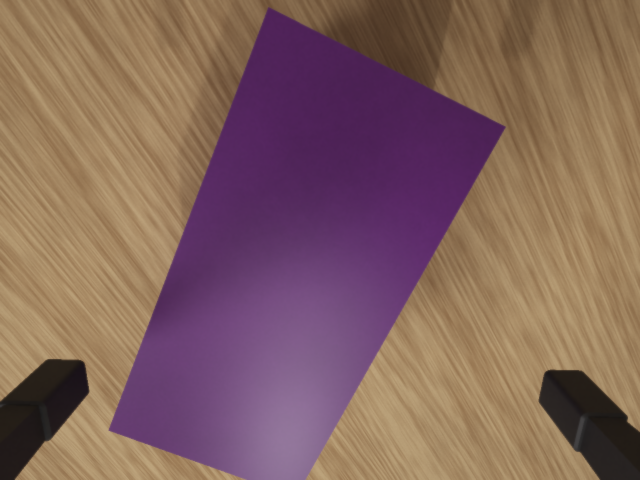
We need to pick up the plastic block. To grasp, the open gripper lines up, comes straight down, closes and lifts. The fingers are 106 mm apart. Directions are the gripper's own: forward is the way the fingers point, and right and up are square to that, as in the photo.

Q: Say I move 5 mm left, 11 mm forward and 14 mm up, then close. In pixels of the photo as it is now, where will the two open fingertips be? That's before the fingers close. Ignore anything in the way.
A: (84, 301) and (509, 311)

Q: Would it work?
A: No

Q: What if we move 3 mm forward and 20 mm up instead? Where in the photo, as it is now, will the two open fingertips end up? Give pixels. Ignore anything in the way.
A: (83, 292) and (548, 302)

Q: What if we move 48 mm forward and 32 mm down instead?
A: (169, 373) and (459, 379)

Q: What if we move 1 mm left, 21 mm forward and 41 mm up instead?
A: (106, 186) and (523, 195)
